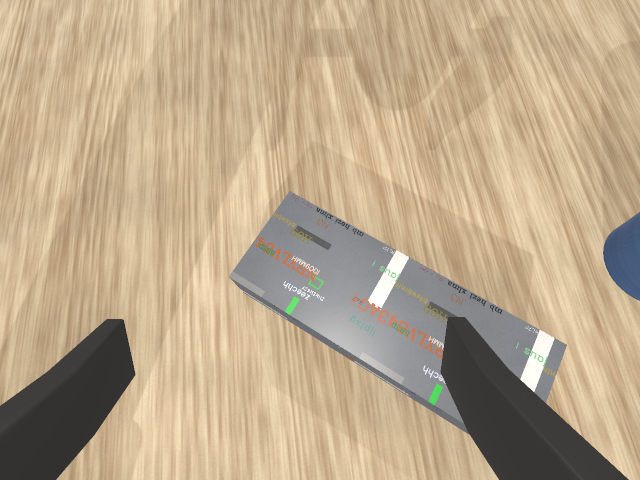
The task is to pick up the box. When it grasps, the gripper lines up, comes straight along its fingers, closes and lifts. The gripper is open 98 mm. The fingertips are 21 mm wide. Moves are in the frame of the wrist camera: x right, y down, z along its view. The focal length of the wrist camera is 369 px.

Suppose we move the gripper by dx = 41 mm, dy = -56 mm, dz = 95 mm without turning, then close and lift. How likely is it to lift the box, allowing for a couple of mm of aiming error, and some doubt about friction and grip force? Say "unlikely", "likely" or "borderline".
unlikely

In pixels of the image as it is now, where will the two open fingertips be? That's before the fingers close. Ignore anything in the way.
(288, 201) and (460, 200)

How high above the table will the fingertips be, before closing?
37 mm

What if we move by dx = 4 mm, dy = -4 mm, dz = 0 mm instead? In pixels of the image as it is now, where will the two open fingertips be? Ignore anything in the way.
(142, 336) and (456, 334)

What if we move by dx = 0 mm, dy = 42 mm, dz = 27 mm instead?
(166, 435) and (420, 433)

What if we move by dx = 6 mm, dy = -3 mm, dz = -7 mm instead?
(137, 345) and (472, 343)

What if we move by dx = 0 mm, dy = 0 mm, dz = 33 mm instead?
(172, 323) and (416, 322)

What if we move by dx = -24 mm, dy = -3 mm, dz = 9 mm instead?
(71, 332) and (363, 330)

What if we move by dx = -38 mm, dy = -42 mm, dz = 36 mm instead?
(82, 219) and (322, 218)

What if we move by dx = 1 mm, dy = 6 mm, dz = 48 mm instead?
(188, 330) and (409, 328)

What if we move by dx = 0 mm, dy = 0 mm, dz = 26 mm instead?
(164, 328) and (421, 326)
